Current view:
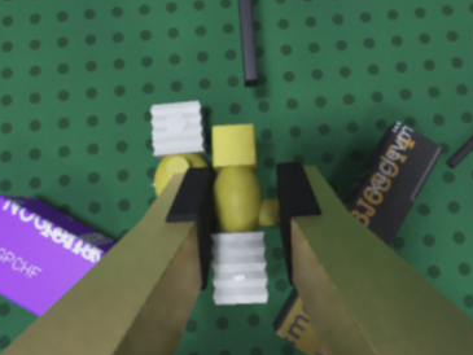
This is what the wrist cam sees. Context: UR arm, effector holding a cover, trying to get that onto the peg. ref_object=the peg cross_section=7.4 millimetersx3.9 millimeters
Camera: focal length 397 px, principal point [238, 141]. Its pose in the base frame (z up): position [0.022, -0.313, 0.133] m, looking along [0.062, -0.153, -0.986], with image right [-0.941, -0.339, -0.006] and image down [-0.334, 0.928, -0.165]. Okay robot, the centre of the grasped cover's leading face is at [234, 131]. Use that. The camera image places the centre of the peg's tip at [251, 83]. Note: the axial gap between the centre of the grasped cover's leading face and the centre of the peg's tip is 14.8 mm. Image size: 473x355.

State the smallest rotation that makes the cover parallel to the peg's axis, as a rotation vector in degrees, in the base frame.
[-3, -2, 1]

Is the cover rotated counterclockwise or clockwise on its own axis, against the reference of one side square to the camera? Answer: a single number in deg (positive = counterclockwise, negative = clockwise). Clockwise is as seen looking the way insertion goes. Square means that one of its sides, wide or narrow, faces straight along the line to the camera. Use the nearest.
3

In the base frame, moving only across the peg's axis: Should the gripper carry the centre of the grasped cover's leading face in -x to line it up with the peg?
yes

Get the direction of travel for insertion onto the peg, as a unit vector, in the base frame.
[0.41, -0.91, 0.00]

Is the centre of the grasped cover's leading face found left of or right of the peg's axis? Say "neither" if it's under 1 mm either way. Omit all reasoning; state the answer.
left

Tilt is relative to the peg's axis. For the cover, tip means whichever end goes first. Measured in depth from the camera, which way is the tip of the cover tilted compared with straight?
Away from the camera

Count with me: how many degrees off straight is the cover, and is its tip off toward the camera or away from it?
4 degrees, away from the camera.

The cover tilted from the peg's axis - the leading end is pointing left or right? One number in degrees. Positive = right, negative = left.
1

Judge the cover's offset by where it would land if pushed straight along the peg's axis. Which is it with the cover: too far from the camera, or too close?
Too close to the camera, 5 mm.

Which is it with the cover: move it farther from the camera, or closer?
Move it farther from the camera, 5 mm.

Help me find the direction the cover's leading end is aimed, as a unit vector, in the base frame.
[0.38, -0.92, -0.06]

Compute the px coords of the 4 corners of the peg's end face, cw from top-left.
[244, 79], [258, 78], [257, 86], [244, 87]

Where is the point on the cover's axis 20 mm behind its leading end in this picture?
[237, 204]

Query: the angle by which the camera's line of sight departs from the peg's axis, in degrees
72°

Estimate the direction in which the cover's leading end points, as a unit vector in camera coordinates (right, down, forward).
[-0.05, -0.97, 0.23]

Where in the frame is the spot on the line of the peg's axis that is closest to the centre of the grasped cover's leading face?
[255, 133]

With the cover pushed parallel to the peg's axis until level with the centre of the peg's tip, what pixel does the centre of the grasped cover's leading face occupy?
[230, 80]

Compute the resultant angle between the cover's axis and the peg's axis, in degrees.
4°
